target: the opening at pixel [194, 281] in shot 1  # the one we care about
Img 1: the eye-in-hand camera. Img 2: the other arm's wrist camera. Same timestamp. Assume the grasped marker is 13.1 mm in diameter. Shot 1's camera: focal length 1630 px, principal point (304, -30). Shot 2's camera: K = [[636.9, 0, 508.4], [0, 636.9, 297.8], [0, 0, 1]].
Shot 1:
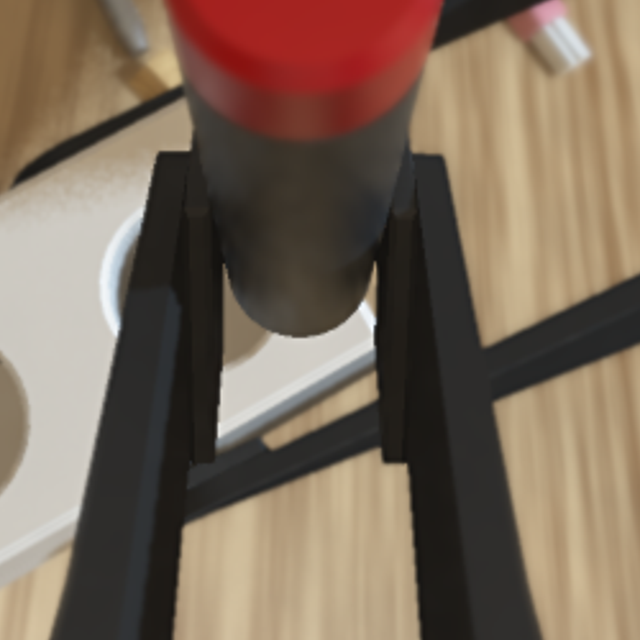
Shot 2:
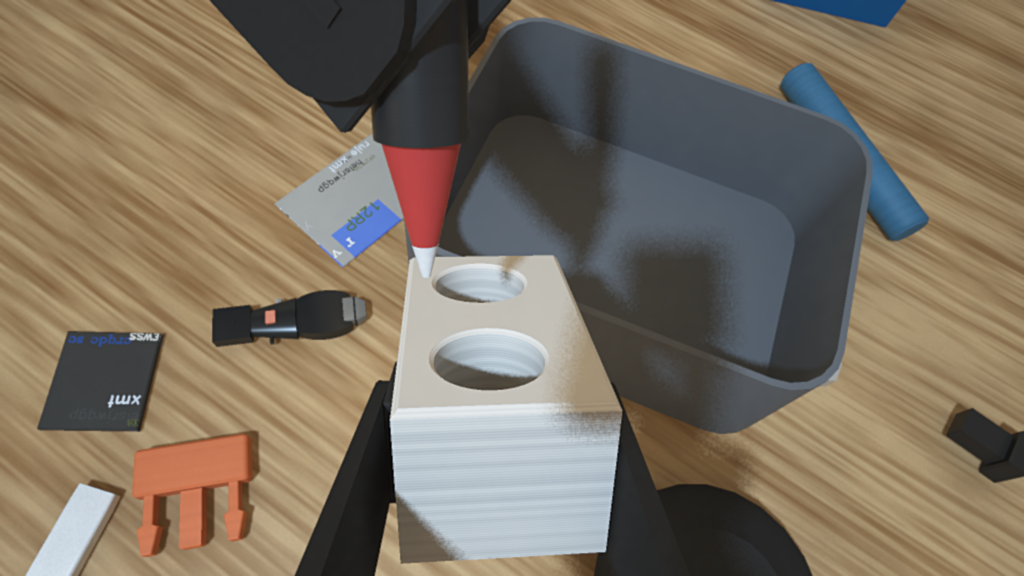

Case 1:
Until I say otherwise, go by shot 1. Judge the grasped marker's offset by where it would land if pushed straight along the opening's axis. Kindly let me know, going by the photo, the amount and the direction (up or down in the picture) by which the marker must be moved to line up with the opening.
Up, 5.1 mm

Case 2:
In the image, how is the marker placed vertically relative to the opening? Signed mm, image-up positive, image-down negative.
-5.1 mm

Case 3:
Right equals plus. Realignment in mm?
-11.9 mm

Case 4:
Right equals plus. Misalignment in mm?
11.9 mm
